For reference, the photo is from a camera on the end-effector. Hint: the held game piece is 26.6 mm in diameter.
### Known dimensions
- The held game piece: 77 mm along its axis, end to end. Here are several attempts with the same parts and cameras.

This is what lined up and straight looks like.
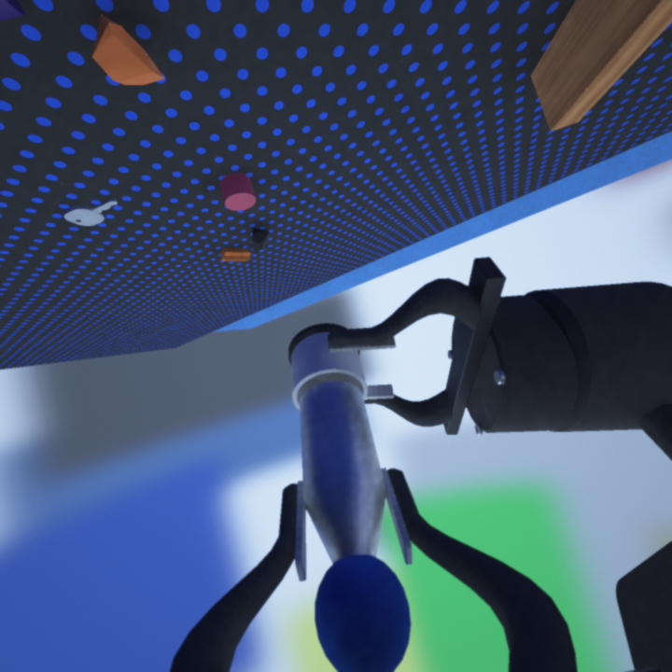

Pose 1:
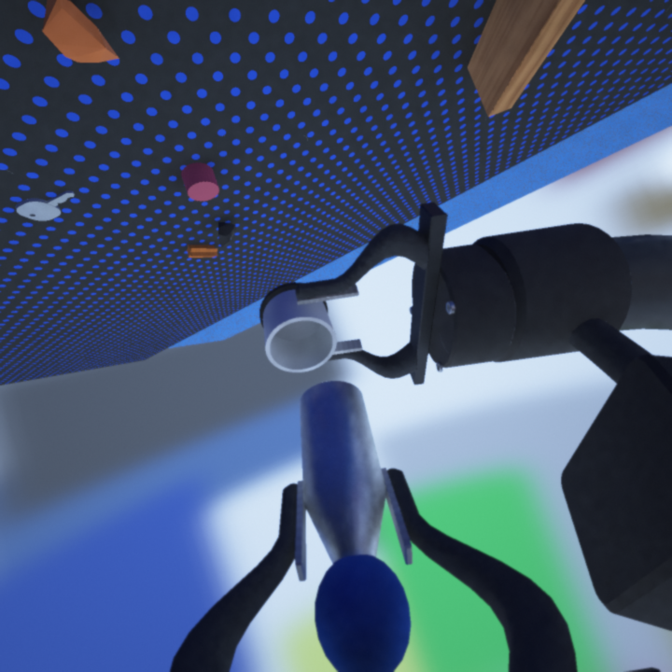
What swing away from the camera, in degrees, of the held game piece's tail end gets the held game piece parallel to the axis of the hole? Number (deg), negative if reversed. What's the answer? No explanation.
0

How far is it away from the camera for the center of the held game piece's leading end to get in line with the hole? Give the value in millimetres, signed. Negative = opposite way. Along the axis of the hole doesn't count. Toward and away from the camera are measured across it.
-12.8

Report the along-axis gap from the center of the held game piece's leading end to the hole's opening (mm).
23.6

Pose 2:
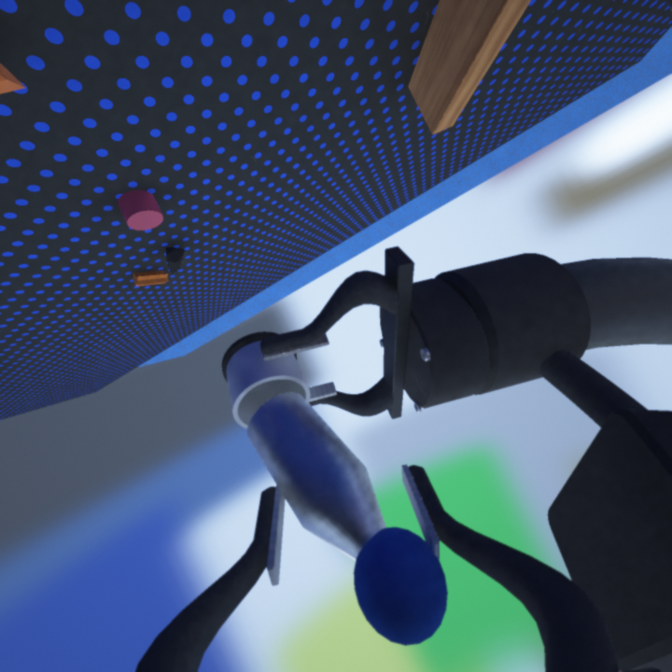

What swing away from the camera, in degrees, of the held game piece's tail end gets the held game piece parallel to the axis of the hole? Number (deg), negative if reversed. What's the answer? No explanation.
1

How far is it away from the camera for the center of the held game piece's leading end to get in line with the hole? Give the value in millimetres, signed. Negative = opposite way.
-2.6

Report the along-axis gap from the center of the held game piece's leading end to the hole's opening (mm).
5.2

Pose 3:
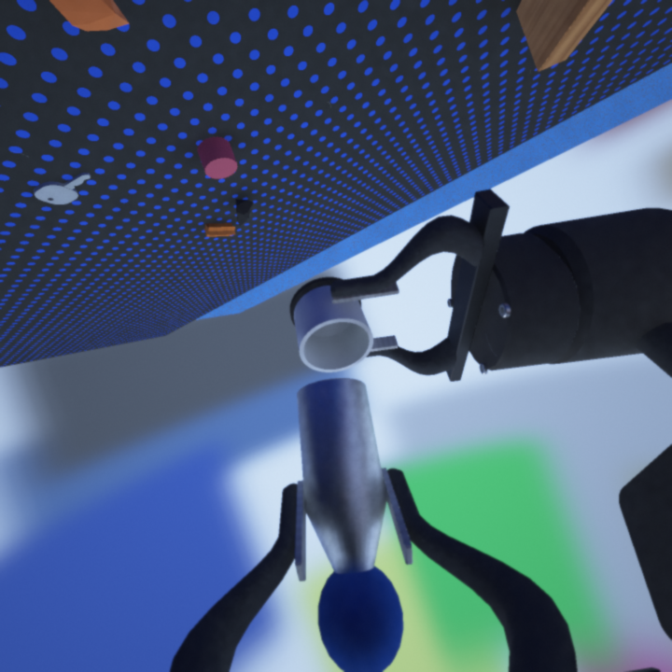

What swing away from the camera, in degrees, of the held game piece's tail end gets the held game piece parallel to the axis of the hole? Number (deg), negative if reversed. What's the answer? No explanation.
-17

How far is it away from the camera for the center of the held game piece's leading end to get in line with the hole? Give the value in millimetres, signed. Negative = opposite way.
-1.6

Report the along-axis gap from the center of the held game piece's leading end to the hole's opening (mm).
19.2
